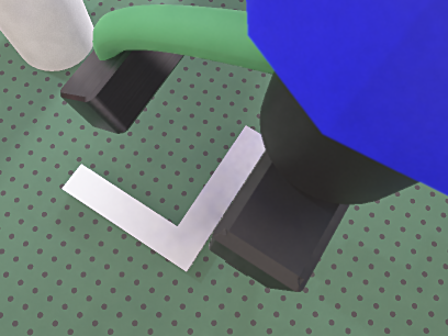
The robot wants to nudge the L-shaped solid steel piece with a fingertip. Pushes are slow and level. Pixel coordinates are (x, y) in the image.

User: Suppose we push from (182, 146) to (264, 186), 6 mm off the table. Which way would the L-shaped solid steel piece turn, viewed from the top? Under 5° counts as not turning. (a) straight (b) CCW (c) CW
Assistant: c
